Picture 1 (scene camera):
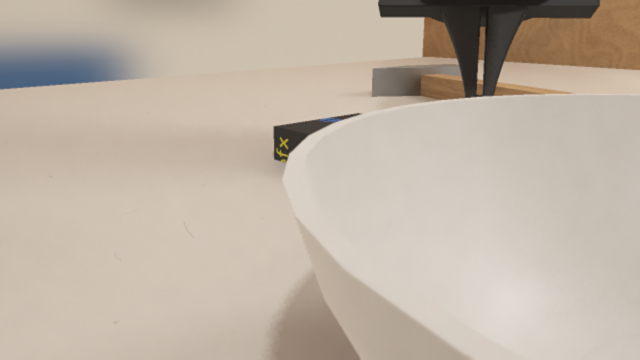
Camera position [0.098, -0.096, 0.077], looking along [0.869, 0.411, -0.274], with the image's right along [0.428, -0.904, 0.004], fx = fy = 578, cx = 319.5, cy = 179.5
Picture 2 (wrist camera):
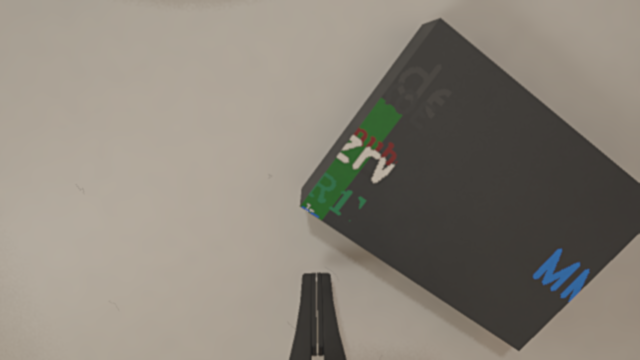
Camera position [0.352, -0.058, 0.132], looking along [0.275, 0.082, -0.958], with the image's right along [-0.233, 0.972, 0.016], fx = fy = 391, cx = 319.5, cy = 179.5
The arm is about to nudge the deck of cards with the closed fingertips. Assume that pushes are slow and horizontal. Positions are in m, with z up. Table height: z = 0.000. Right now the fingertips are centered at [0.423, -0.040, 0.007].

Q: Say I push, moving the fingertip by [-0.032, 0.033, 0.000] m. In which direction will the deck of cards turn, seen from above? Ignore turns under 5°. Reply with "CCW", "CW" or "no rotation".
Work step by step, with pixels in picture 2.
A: The push goes from [316, 277] to [431, 214].
In picture 2, it goes mostly right.
The center of mass is at [473, 196].
The push's line passes through the center of mass.
Pushing right, through the center of mass, slides it with almost no turn.
Answer: no rotation
